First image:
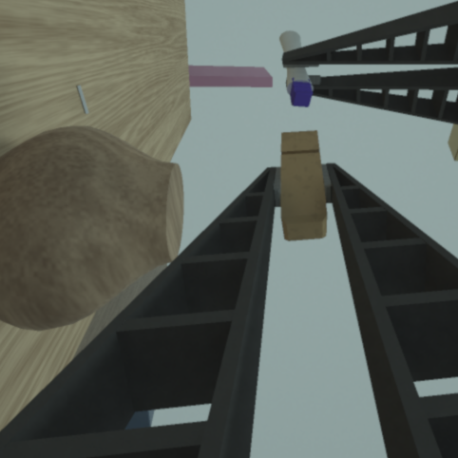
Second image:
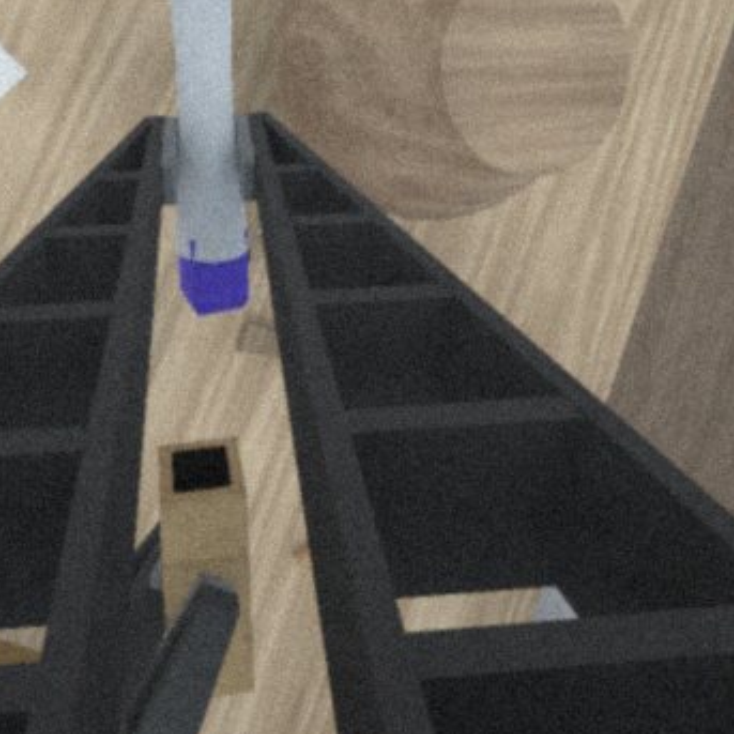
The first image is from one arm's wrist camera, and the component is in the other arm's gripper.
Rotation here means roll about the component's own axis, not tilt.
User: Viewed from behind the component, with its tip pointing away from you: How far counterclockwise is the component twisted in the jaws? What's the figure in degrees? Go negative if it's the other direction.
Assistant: +16.7
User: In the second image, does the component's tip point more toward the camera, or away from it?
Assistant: Away
